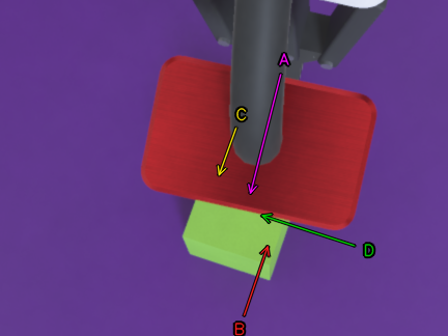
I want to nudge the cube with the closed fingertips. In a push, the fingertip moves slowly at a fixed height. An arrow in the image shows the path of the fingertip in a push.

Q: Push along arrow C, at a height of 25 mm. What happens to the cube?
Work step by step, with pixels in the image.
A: The push goes from [236, 127] to [219, 174].
In the image, it goes mostly down.
The center of mass is at [242, 218]. Projected to the push's height, it's at [241, 214].
The push's line passes left of the center of mass.
Pushing down, left of the center of mass, turns it counterclockwise.
Answer: It slides, and turns counterclockwise by about 15° (seen from above).
